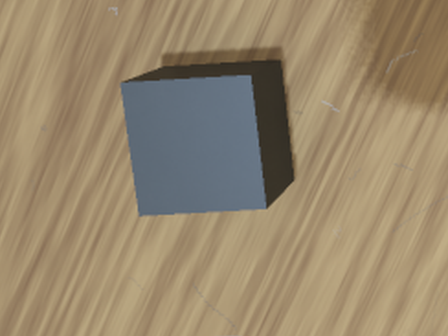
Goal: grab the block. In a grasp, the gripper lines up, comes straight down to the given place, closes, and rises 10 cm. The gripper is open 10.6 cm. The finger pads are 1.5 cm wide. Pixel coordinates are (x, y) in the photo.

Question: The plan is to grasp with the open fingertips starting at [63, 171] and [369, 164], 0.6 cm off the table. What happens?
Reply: It's held firmly, and lifts cleanly.
